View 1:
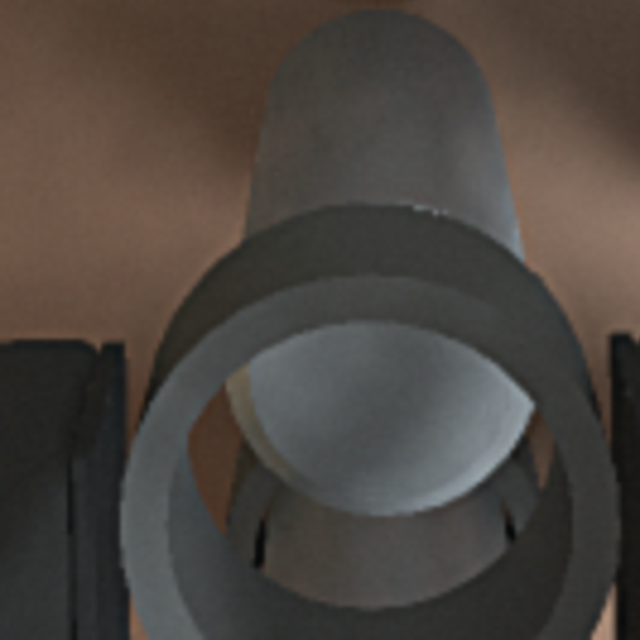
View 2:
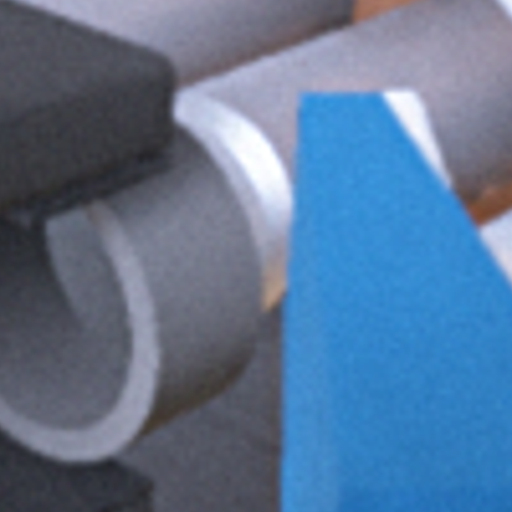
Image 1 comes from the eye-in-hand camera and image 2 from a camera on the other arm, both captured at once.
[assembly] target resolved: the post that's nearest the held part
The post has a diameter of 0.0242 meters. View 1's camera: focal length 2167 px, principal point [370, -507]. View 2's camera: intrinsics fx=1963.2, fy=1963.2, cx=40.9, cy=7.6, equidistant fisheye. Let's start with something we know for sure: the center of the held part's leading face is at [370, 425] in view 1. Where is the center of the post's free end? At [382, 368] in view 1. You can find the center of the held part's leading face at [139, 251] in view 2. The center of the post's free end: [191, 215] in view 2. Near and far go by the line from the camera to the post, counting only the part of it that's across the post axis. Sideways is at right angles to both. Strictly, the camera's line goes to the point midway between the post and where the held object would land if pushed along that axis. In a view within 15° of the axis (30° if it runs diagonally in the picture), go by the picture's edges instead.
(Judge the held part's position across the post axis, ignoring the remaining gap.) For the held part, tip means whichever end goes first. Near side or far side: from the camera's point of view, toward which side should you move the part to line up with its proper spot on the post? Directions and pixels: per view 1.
Near side
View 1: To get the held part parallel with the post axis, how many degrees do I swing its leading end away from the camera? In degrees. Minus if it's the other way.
0
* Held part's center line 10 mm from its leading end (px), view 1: [370, 490]
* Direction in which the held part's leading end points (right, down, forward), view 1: [0.00, 0.00, 1.00]
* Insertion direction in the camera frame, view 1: [0.00, 0.00, 1.00]
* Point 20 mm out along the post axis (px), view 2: [48, 278]
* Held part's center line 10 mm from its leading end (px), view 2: [66, 284]
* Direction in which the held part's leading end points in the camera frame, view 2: [0.72, -0.23, 0.66]
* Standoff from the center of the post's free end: 8 mm
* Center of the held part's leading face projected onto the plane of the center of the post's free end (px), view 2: [196, 225]
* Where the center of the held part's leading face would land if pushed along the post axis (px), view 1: [370, 378]
